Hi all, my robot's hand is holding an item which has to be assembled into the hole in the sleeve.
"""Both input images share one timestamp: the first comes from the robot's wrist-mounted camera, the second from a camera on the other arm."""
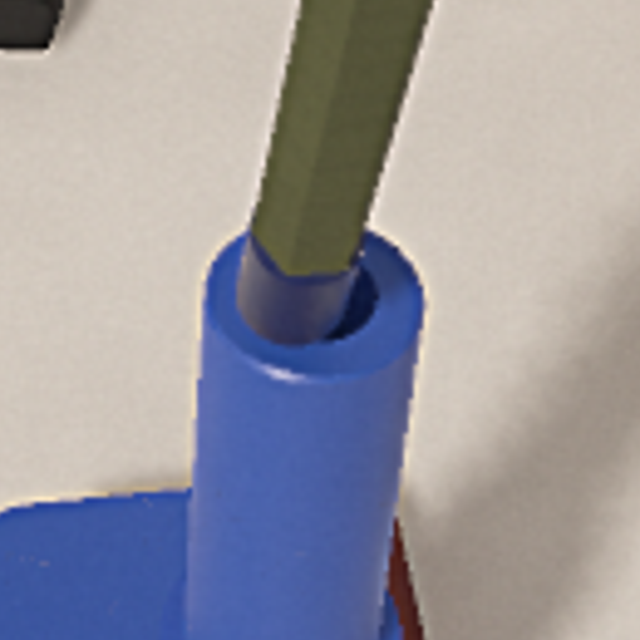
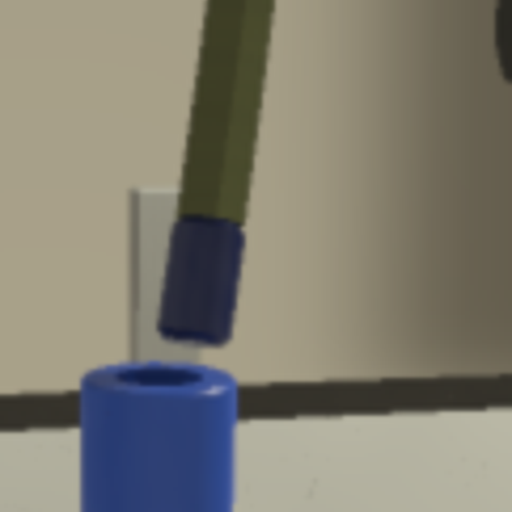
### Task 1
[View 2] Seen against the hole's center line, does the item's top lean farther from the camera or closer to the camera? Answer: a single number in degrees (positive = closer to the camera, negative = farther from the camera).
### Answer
-17

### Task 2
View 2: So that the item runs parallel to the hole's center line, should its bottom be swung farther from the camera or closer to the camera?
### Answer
Farther

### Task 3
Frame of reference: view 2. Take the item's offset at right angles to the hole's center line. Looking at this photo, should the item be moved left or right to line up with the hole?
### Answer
It should be moved left.

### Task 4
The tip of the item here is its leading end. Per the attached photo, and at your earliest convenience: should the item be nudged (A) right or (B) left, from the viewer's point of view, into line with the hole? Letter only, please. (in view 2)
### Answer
B

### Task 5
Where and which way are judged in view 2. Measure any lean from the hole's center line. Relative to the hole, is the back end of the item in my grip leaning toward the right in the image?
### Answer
Yes

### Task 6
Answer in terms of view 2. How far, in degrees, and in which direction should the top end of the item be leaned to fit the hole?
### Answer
7° to the left

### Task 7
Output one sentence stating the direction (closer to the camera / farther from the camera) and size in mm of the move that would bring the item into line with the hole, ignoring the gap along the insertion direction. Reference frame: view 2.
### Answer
Move it 1.9 mm closer to the camera.

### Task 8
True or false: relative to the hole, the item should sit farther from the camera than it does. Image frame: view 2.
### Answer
False

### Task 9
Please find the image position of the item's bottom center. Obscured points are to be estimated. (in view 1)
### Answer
[290, 299]

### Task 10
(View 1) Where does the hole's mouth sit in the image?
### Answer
[315, 294]

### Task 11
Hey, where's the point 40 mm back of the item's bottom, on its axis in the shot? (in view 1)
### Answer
[351, 62]

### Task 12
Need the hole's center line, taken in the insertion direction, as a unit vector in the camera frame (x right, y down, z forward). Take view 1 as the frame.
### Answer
[-0.12, 0.67, 0.73]

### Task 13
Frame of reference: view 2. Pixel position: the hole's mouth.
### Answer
[159, 376]

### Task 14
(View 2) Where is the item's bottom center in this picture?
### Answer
[192, 344]

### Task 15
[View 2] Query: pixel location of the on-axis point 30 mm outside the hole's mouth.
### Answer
[161, 101]

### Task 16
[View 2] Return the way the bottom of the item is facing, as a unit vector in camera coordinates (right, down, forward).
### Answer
[-0.15, 0.99, -0.01]

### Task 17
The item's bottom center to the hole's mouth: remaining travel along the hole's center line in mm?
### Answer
3.3 mm

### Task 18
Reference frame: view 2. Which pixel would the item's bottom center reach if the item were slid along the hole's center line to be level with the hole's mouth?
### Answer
[192, 373]

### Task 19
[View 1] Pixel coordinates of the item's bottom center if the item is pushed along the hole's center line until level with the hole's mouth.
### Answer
[287, 328]

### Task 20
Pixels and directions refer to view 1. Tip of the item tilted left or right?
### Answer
Left

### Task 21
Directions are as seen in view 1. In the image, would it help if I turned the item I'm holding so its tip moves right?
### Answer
Yes
